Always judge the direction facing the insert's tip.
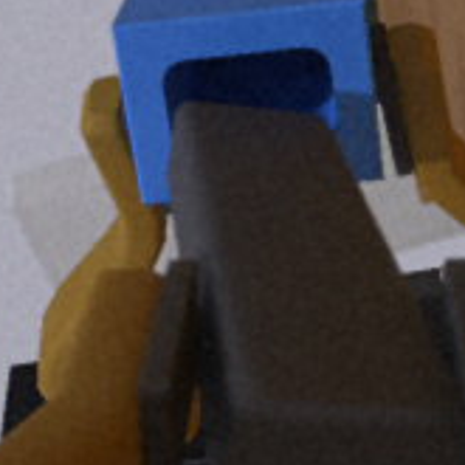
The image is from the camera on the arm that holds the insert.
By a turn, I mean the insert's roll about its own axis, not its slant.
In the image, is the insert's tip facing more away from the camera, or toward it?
away
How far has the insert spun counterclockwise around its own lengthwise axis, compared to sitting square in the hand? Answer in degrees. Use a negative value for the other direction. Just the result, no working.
10
